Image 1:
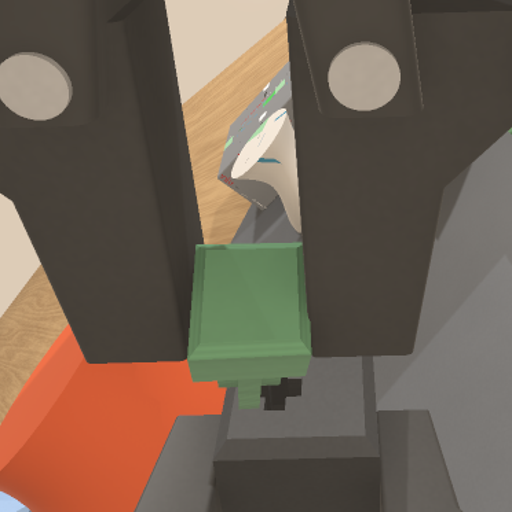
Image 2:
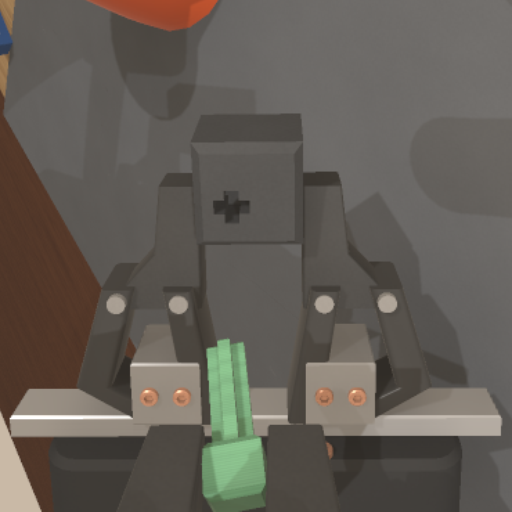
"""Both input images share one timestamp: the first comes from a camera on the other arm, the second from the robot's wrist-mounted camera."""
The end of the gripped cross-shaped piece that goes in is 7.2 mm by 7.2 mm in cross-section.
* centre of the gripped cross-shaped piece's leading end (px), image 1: (249, 376)
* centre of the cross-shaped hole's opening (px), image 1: (276, 387)
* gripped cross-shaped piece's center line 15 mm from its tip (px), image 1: (250, 335)
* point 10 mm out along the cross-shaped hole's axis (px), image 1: (271, 343)
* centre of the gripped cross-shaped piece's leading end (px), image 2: (225, 346)
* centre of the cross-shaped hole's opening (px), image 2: (231, 207)
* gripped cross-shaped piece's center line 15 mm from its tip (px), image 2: (232, 429)
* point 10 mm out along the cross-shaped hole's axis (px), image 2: (227, 230)
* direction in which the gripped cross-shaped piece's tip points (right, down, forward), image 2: [-0.14, -0.67, 0.73]
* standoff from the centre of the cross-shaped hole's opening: 24 mm
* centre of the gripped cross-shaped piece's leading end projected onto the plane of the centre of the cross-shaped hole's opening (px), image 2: (235, 274)
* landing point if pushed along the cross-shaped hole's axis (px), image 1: (266, 498)
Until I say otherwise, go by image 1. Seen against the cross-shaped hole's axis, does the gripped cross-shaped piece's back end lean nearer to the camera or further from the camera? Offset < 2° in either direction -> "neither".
nearer
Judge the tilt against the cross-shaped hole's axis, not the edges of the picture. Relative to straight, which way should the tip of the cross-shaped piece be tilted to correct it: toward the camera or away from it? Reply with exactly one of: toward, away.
toward
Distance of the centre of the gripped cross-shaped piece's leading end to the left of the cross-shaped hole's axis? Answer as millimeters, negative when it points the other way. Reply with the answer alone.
3
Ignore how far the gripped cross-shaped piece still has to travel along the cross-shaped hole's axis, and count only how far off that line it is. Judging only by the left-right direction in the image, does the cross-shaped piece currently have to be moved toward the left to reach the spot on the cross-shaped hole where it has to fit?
No
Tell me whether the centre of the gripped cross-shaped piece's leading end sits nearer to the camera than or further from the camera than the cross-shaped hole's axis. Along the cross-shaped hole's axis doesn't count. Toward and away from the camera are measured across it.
nearer
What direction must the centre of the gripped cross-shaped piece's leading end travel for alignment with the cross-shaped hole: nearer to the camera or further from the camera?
further
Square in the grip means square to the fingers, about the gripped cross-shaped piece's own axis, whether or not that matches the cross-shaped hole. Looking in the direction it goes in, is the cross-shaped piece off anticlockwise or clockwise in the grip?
anticlockwise
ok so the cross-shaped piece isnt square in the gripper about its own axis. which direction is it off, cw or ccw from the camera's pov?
ccw
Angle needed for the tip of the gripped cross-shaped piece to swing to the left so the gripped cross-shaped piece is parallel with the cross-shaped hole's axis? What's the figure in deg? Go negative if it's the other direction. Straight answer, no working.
-3
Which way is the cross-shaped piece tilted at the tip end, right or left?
Left
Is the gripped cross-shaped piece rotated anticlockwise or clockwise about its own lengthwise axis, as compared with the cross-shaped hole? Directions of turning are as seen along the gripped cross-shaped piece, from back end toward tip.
anticlockwise
